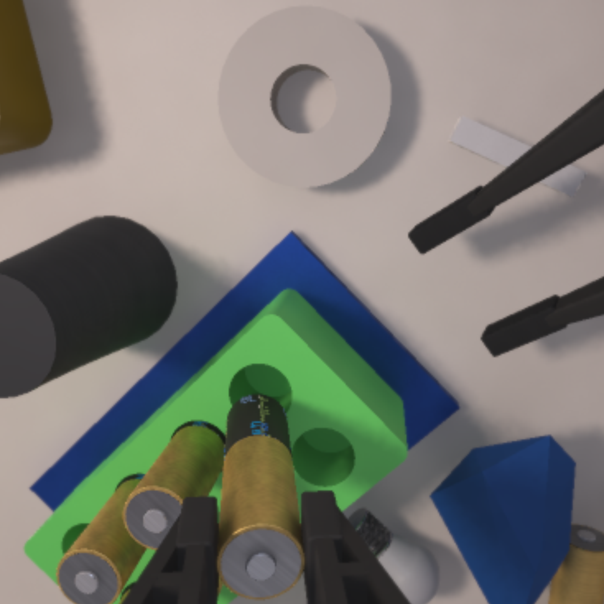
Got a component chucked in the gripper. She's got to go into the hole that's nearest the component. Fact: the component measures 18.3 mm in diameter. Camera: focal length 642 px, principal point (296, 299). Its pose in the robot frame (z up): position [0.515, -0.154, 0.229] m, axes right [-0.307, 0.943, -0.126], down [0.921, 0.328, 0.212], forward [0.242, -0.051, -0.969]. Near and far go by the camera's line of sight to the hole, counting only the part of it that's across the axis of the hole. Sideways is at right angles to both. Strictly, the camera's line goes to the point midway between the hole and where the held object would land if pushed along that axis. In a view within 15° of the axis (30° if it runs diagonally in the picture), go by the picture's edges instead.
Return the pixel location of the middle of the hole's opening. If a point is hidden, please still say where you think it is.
(260, 394)
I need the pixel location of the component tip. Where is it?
(257, 421)
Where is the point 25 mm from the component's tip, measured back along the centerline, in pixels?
(258, 463)
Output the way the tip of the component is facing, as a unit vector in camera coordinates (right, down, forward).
[-0.07, -0.27, 0.96]
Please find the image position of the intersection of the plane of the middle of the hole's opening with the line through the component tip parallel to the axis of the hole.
(259, 415)
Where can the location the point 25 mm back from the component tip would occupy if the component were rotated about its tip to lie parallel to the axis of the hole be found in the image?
(239, 458)
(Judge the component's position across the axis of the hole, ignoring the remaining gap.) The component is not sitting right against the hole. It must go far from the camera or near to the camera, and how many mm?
Near to the camera, by 6.4 mm.
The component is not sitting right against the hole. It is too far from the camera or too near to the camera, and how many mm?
Too far from the camera, by 6.4 mm.
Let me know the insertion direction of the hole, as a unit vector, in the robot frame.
[0.00, 0.00, -1.00]
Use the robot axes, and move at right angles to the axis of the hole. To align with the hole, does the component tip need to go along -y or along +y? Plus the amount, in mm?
1.9 mm -y
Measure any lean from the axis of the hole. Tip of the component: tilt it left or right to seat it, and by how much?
Right by 12°
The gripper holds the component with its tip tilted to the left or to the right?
The tip is tilted to the left.
